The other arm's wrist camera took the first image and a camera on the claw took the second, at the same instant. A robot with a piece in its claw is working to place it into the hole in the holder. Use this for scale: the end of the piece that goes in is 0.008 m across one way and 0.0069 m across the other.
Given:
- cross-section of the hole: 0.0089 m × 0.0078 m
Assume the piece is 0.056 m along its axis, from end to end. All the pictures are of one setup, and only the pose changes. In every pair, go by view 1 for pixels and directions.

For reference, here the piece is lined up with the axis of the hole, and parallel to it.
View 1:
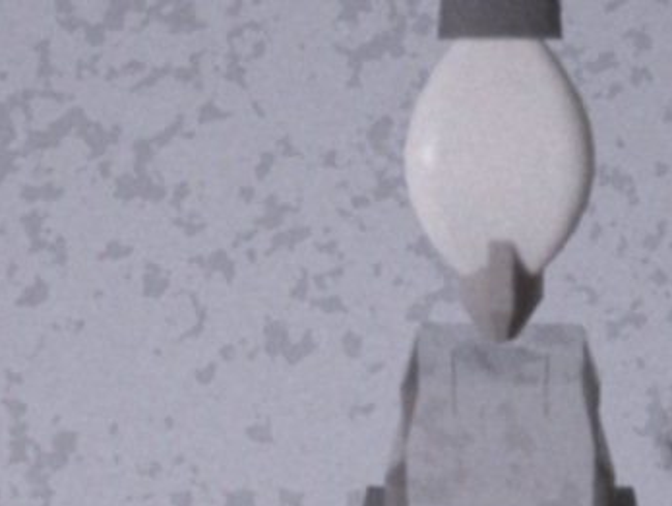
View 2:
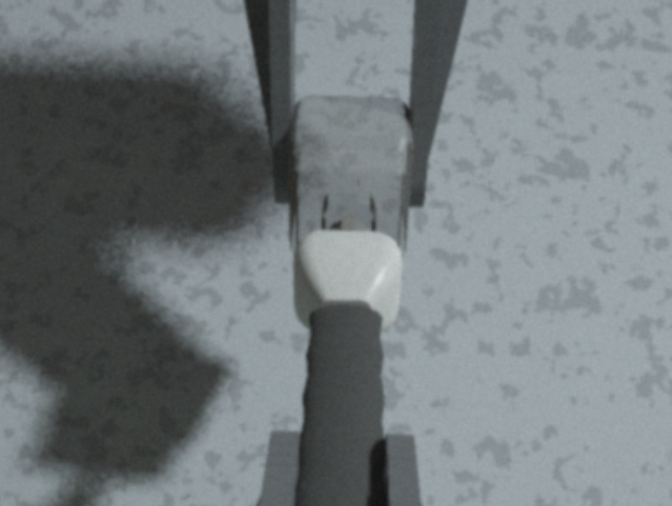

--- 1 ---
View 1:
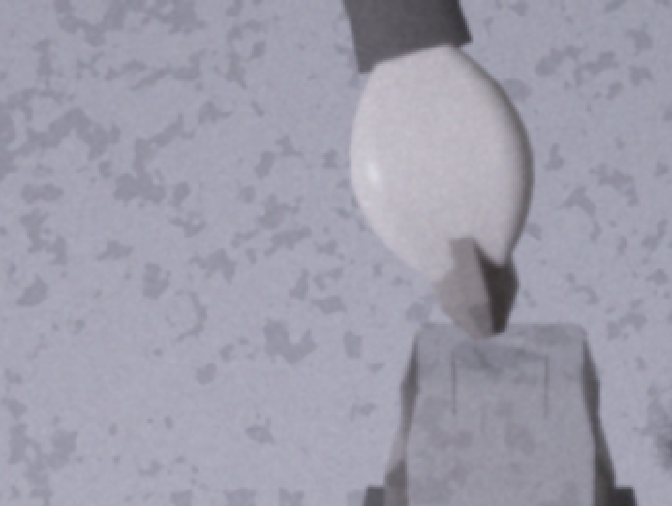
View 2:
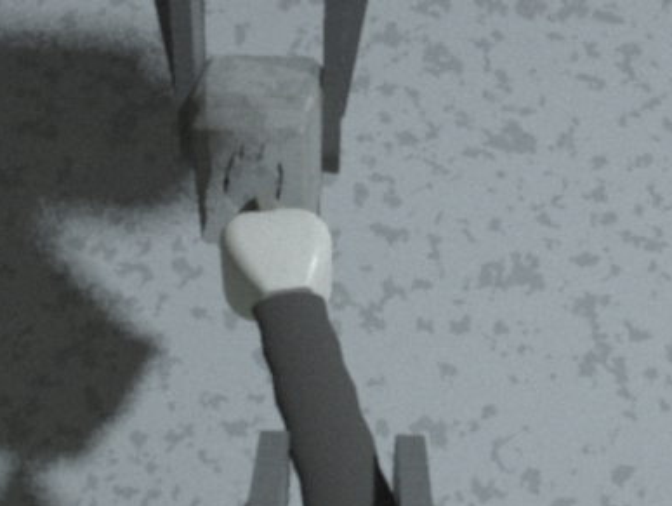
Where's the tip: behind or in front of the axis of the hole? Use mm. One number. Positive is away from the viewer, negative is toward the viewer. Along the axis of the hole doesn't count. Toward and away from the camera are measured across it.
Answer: 2.0
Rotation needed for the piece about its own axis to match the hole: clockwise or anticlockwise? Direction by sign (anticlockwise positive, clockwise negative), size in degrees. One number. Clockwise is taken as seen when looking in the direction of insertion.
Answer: 0
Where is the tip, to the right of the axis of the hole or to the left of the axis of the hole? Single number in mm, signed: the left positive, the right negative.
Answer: 0.9
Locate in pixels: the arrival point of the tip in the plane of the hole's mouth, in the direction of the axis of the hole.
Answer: (489, 342)

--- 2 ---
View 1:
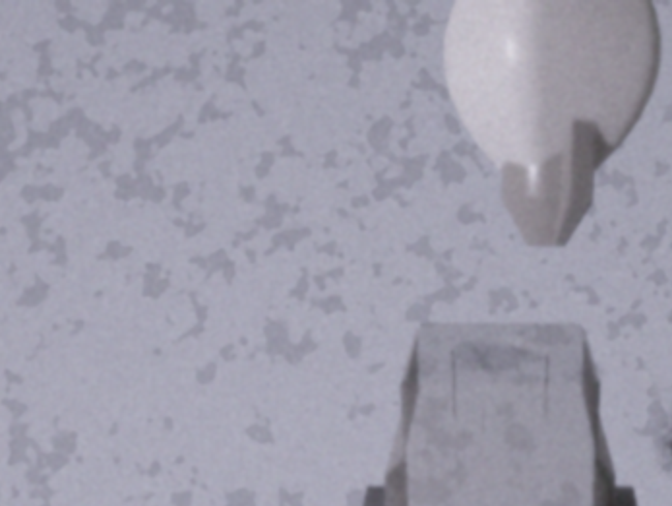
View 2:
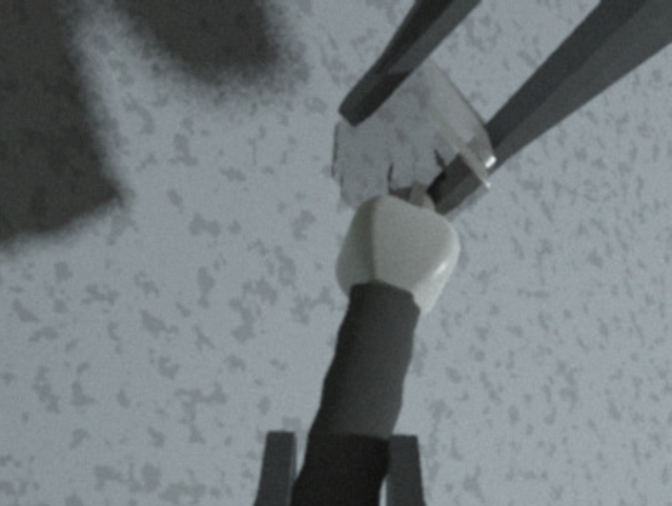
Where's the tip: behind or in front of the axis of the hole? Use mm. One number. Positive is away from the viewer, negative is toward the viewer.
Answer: -1.7
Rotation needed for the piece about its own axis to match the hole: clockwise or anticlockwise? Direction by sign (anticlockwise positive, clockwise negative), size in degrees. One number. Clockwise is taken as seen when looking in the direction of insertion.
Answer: -29
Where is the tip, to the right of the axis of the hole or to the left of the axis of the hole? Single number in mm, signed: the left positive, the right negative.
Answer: -3.5
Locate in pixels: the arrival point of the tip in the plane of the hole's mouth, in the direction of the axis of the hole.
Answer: (543, 356)

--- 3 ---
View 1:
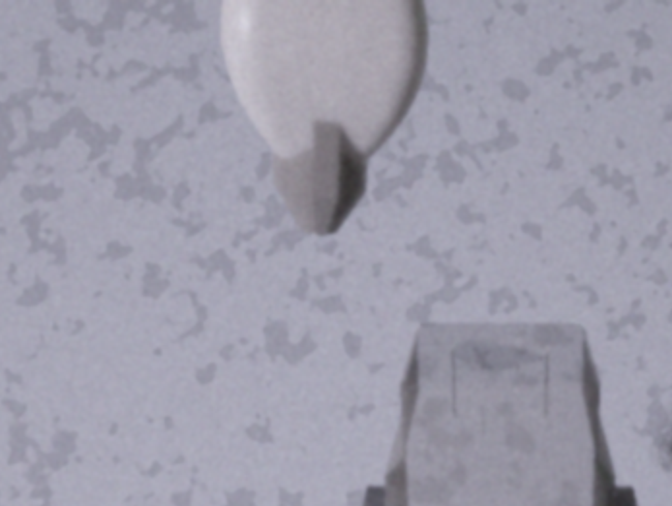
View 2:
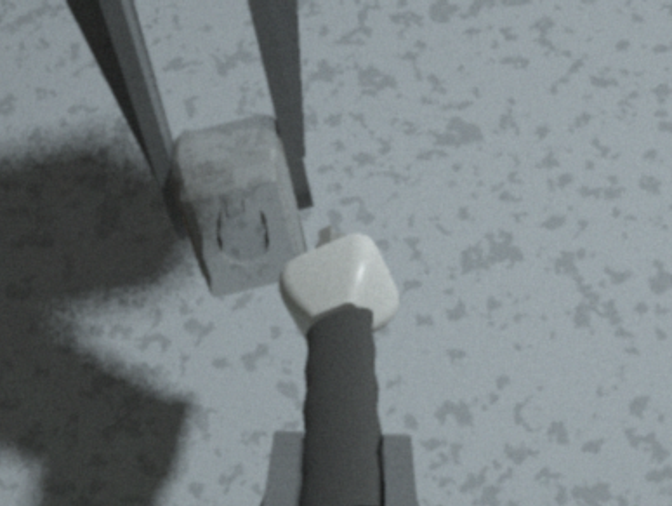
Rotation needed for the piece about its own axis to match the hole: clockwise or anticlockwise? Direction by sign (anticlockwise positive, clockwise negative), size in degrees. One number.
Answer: -13
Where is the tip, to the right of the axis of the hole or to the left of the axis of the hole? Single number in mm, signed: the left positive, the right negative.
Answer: 13.8
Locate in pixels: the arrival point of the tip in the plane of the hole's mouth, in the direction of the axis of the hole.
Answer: (328, 352)

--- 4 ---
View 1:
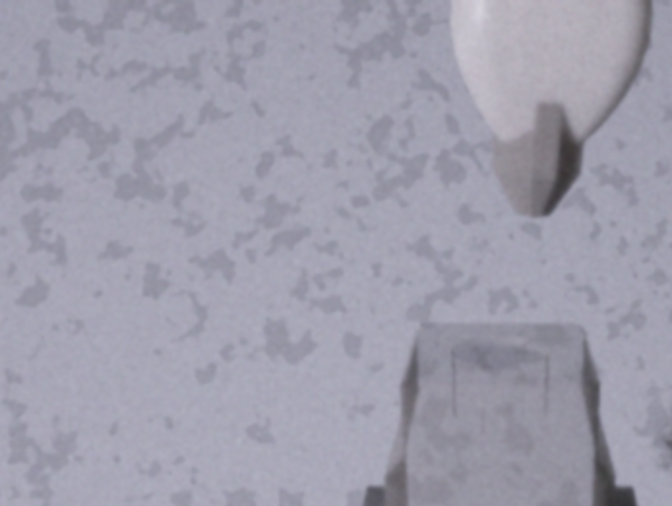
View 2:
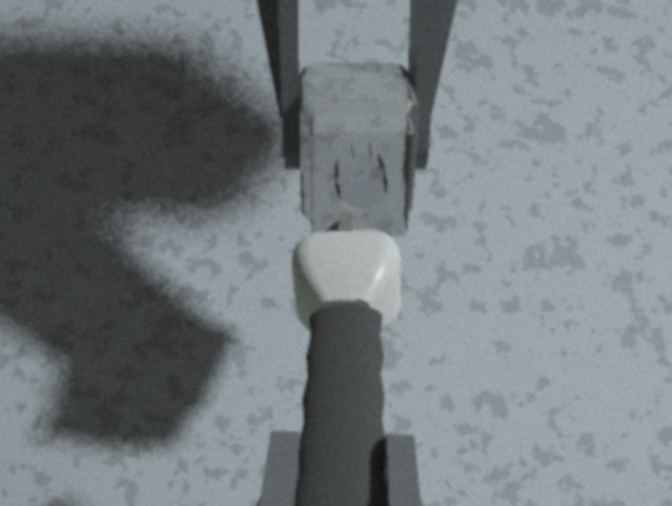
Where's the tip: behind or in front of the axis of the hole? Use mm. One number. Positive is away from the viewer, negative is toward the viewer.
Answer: 1.3
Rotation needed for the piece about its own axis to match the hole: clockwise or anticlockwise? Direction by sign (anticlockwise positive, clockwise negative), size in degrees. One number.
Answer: -4
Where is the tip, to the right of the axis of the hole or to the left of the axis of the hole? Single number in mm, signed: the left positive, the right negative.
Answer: -2.5
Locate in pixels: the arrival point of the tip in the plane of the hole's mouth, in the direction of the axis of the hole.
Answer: (530, 345)

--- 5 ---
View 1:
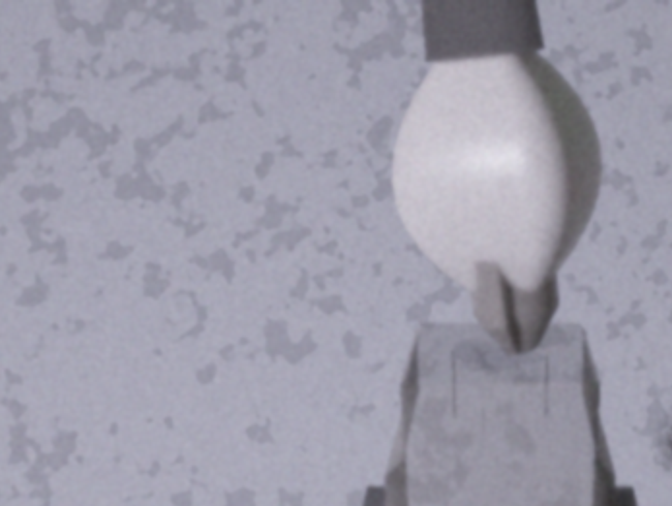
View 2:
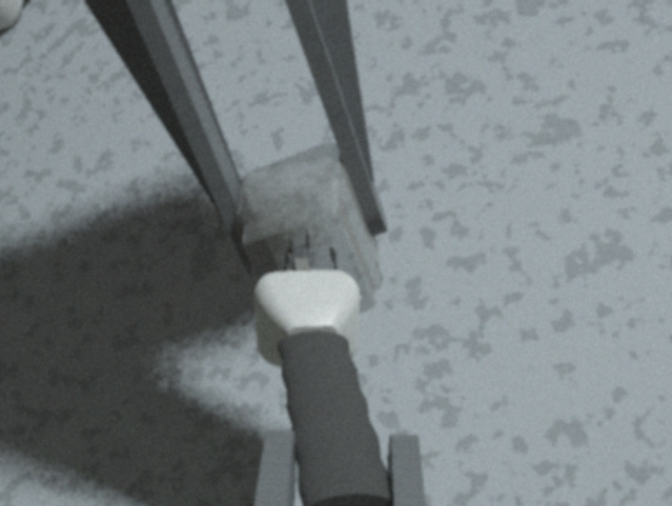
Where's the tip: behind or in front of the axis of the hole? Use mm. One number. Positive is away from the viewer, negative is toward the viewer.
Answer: -0.4
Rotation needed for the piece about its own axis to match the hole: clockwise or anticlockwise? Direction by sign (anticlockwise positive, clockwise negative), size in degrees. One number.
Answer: 22
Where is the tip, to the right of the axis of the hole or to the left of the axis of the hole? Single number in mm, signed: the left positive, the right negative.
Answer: -1.7
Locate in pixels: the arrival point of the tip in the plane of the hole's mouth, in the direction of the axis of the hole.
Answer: (521, 351)
